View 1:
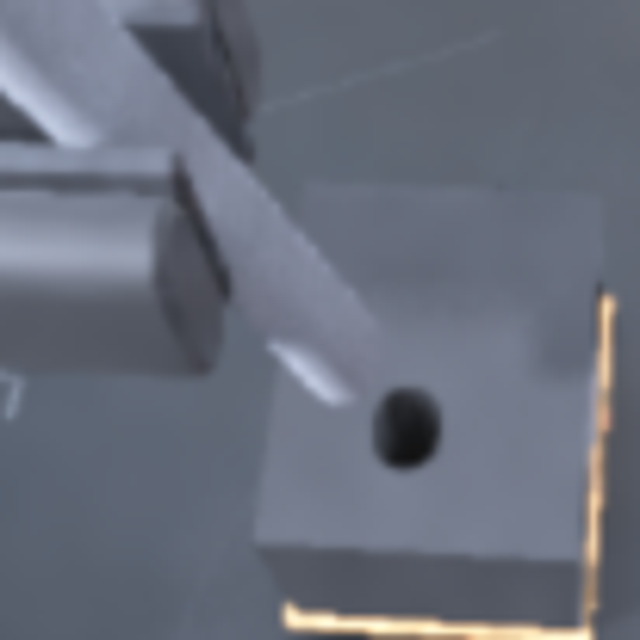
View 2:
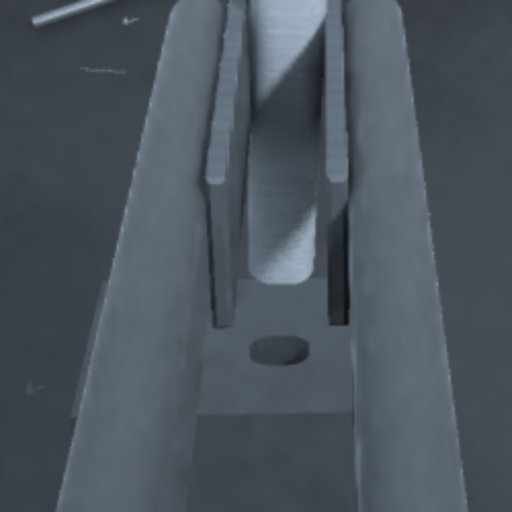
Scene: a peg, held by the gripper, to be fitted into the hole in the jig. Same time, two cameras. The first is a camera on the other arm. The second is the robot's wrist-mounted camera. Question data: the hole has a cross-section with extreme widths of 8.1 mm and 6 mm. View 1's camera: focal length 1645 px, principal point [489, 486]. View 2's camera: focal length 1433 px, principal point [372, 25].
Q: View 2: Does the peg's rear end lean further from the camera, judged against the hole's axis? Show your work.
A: If it were straight, the peg would be seen about 56° from end-on
It's seen about 42° from end-on
Its rear end leans 56 - 42 = 14° nearer to the camera, so its tip points further from the camera
Answer: no
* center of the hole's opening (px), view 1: [406, 428]
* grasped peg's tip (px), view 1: [348, 357]
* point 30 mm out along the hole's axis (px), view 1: [358, 255]
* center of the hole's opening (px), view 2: [279, 350]
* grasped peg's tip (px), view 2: [280, 265]
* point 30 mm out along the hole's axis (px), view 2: [272, 145]
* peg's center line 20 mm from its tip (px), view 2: [284, 144]
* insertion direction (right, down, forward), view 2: [0.00, 0.91, 0.42]
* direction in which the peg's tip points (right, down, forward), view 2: [-0.06, 0.79, 0.62]
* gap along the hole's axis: 14.8 mm
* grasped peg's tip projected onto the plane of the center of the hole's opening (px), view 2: [283, 364]
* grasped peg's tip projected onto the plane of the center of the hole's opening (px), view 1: [372, 433]
